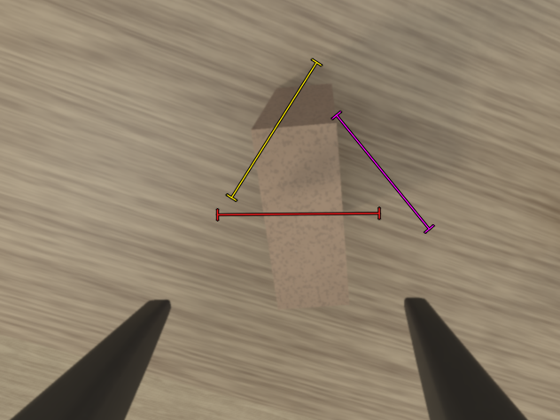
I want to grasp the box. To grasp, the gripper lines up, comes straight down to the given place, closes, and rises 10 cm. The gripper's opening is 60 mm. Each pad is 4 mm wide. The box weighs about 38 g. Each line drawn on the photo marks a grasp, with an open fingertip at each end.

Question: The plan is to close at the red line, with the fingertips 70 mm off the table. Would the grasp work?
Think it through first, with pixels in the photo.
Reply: Open fingertips: [217, 214] and [379, 213]
Way in: clear.
The fingers overlap it by 12 mm from their tips.
Width at the pads: 26 mm
Once gripped, the pads press on it head-on.
Weight: about 38 g
Center of mass: [308, 182], 2 mm horizontally from the middle of where it's gripped
The pads can hold that.
Answer: Yes
